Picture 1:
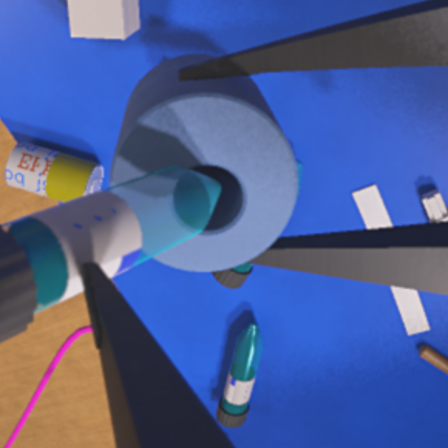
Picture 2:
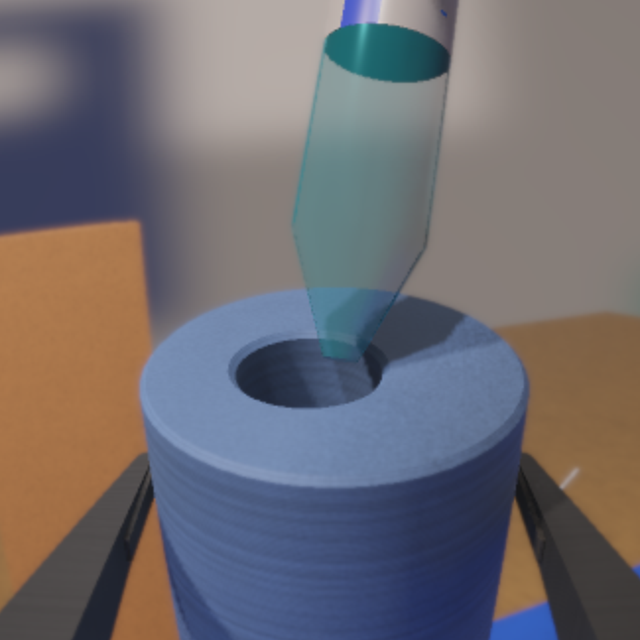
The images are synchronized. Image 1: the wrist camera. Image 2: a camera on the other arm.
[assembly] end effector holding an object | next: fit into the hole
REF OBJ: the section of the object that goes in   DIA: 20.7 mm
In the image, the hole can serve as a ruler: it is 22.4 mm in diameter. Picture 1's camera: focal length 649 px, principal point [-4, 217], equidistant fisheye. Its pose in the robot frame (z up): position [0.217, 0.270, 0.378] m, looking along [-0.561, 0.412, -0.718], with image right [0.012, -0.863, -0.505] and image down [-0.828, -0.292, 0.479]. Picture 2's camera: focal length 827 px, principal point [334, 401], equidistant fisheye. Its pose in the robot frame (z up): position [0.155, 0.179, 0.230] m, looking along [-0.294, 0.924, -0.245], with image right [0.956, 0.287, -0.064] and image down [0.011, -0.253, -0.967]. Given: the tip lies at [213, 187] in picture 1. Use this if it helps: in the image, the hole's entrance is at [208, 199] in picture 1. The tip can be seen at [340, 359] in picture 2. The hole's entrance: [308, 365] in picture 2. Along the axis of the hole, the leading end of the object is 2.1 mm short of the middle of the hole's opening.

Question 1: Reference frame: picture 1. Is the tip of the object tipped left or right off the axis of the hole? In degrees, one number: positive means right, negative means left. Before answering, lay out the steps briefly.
Tip at [213, 187]
50 mm back along its center line: [108, 232]
If it were straight, that would be at [224, 268]
The difference has a component of 113.0 px left
At about 4.14 px/mm, that's 113.0 / 4.14 = 27.3 mm
Its rear end leans asin(27.3 / 50) = 33° that way, so its tip points right
Final answer: 33
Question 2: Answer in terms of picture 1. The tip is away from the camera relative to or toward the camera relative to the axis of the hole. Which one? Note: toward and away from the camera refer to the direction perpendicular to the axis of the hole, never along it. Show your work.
Picture 1: tip at [213, 187], hole at [208, 199]
Picture 2: tip at [340, 359], hole at [308, 365]
Let g be the gap along the axis, d the offset away from picture 1's camera, and s the offset to the right in picture 1
s ≈ 2.1 mm
In picture 1 it looks -3.5 mm out along the axis: 0.39 g + 0.92 d - 0.01 s = -3.5
In picture 2 it looks 0.8 mm out along the axis: 0.87 g - 0.48 s = 0.8
Solving: g = 2.1 mm, d = -4.7 mm
Final answer: Toward
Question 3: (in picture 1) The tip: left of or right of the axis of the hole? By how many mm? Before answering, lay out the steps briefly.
Tip at [213, 187], hole at [208, 199]
Gap along the axis ≈ 2.1 mm
Pushed straight in, it lands at [213, 185]
Its miss has a component of 6.7 px right
Scale that way ≈ 3.21 px/mm
Offset = 6.7 / 3.21 = 2.1 mm
Final answer: 2.1 mm right
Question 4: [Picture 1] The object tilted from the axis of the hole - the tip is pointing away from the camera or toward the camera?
Away
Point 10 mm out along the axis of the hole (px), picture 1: [209, 213]
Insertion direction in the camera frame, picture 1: [0.25, -0.42, 0.87]
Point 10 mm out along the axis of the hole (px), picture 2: [307, 305]
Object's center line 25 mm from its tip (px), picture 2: [365, 198]
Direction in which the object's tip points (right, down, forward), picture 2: [-0.15, 0.99, -0.04]
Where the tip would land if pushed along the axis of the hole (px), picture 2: [340, 372]
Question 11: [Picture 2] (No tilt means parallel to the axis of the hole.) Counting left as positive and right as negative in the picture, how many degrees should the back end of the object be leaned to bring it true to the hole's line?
9°
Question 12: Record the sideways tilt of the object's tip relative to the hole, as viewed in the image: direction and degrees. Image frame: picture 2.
Left, 9°
